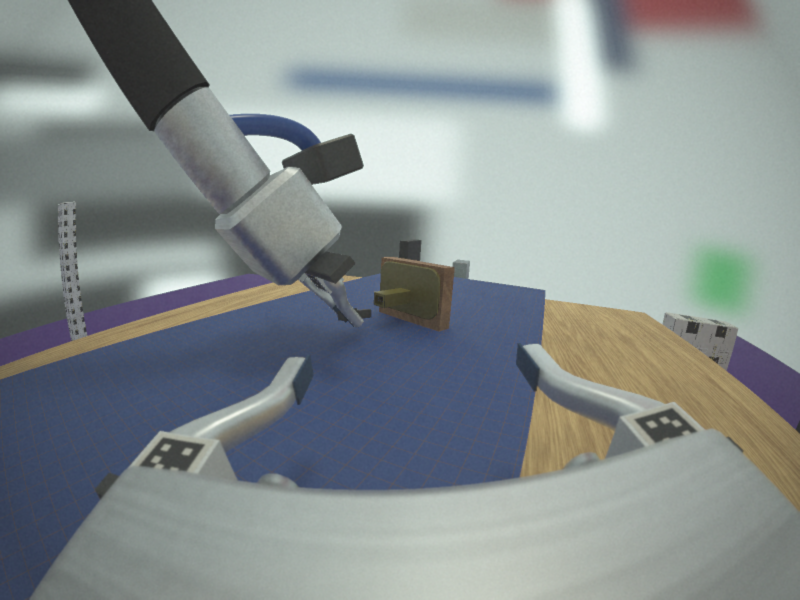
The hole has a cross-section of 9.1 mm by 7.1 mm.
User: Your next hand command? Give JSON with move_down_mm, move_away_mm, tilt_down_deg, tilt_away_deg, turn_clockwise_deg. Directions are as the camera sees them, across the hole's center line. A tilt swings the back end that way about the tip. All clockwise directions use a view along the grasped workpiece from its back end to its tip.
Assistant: {"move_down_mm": -8.7, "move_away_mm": -2.8, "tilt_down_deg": 4, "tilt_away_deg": 6, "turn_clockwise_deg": 12}
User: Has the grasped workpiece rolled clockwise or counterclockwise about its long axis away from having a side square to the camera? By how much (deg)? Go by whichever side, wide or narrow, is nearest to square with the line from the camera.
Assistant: Can't tell exactly from this view: somewhere between 33.0° clockwise and 1.0° counterclockwise. I'd look again from closer, or from another side.
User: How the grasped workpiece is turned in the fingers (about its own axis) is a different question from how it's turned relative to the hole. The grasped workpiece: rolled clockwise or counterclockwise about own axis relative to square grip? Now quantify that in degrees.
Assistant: Unclear from this view: probably between 2.0° clockwise and 31.0° counterclockwise. A closer look or another angle would help.
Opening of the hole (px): (378, 300)
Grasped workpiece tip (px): (367, 313)
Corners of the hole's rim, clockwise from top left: (375, 294), (383, 296), (382, 305), (374, 303)
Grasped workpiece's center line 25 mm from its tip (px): (343, 315)
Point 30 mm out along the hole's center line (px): (348, 305)
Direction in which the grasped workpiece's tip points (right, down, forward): [0.63, -0.04, 0.77]
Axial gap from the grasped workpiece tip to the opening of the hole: 11.4 mm
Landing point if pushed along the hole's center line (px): (378, 311)
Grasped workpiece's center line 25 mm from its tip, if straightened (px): (341, 318)
